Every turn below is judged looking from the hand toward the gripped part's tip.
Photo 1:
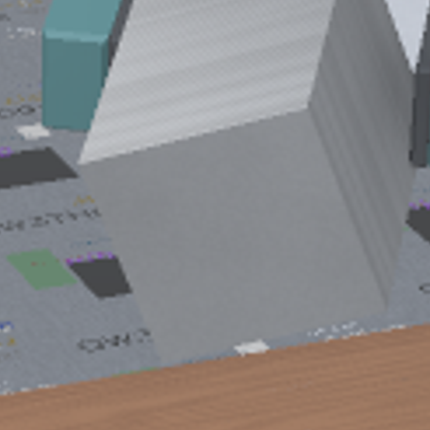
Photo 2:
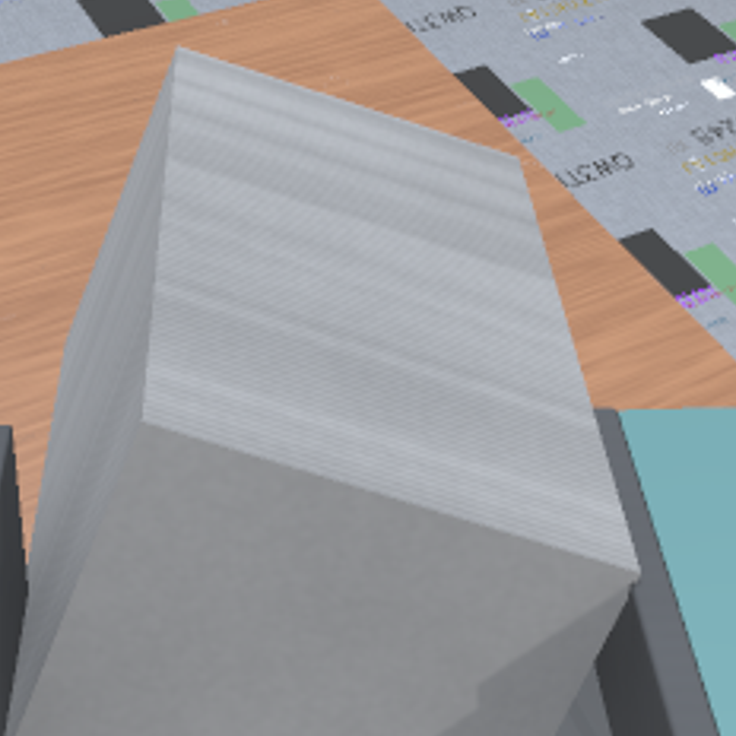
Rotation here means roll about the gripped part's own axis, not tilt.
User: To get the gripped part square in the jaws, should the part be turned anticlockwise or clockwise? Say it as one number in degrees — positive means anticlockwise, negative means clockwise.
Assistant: 22
